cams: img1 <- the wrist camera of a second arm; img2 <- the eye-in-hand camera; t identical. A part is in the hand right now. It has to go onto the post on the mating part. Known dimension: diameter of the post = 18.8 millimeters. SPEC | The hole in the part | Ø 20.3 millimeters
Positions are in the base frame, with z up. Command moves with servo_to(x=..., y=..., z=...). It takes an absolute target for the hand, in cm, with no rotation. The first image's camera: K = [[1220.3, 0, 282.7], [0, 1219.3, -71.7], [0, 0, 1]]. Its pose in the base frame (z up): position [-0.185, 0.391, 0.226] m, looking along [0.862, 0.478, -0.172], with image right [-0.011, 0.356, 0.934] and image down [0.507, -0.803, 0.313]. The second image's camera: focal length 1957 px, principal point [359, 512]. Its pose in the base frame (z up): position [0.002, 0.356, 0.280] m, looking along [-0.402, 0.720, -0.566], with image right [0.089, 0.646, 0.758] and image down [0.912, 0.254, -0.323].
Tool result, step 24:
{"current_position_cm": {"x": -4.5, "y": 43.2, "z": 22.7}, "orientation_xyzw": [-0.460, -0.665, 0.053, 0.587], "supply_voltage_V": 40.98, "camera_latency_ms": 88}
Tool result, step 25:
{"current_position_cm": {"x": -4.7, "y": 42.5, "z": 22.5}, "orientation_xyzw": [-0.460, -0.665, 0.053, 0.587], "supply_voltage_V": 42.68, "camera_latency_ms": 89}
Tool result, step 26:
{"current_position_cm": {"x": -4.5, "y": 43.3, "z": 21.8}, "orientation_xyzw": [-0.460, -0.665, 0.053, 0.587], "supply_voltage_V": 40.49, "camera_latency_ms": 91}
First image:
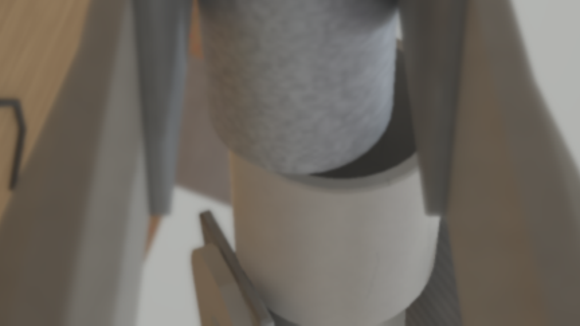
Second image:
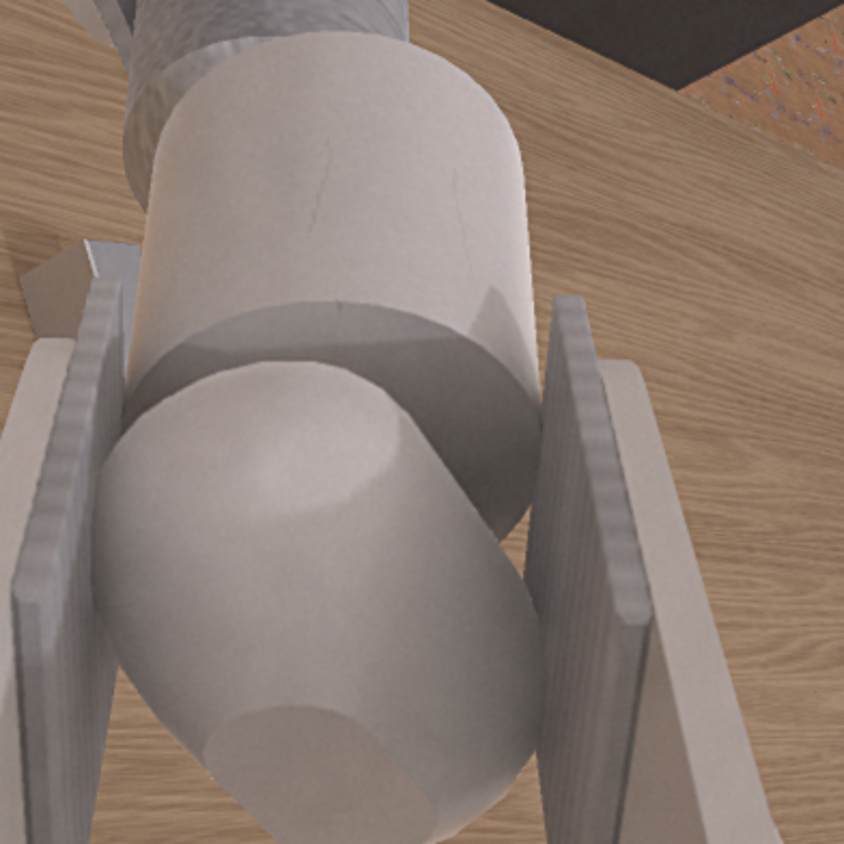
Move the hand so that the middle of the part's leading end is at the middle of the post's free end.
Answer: servo_to(x=-4.6, y=43.0, z=21.5)
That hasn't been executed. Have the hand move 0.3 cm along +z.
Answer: servo_to(x=-4.5, y=43.3, z=22.1)
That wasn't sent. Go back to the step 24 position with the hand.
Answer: servo_to(x=-4.5, y=43.2, z=22.7)
